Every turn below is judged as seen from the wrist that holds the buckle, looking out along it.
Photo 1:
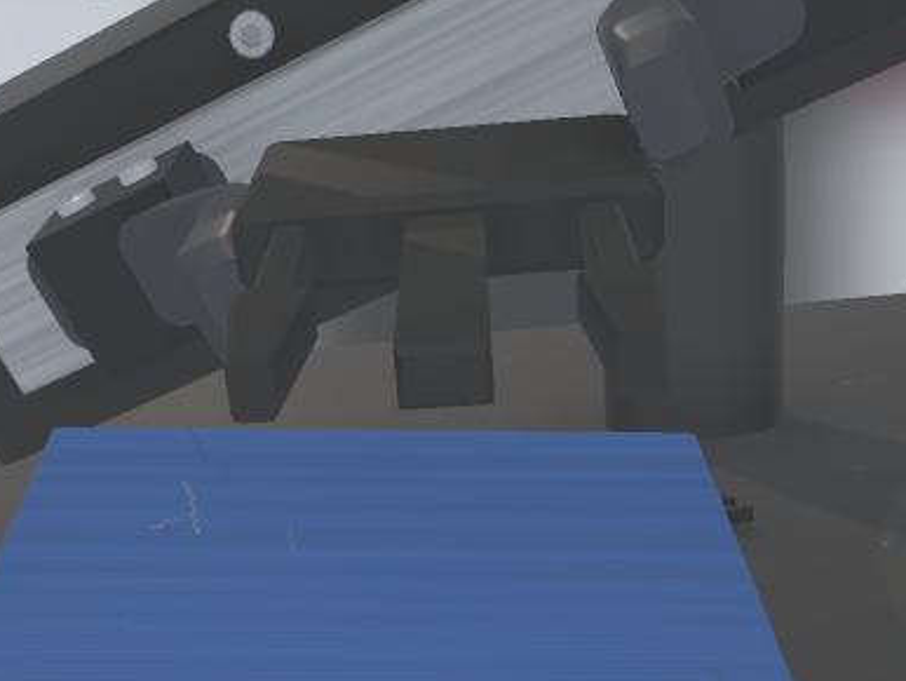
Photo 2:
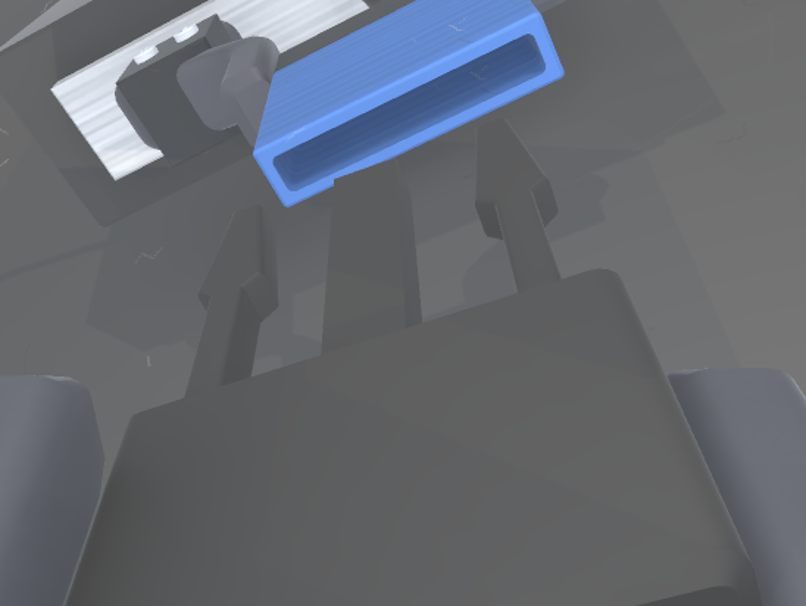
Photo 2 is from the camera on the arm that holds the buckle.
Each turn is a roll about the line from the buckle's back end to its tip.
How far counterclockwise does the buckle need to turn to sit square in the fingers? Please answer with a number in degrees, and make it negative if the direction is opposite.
-20.7
